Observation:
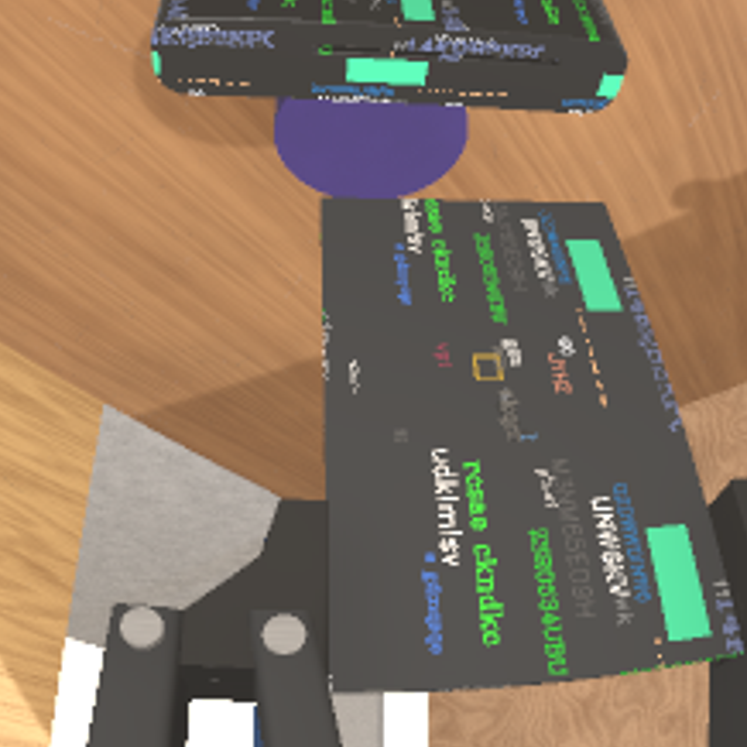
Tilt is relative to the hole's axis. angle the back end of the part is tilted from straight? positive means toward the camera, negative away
+6°

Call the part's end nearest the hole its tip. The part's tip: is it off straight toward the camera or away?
Away, by 6°.

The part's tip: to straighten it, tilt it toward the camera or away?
Toward, by 6°.

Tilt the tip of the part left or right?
Right

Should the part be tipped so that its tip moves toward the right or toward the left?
Its tip should move toward the right.

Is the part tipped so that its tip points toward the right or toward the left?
Its tip points toward the left.
